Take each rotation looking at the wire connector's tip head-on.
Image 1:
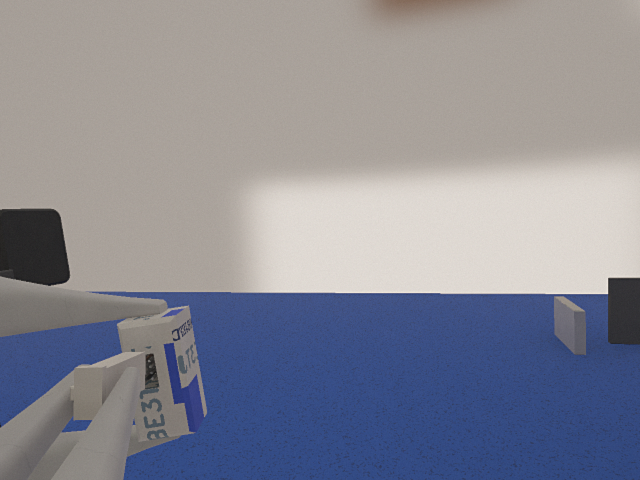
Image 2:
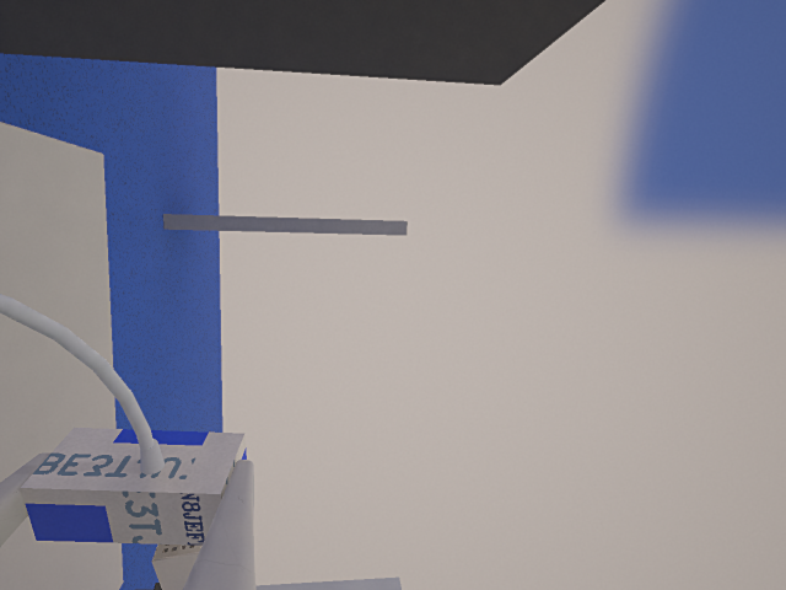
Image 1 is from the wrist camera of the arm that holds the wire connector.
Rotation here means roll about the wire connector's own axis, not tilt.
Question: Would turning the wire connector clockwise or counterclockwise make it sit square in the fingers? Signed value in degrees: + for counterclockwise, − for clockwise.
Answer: 5
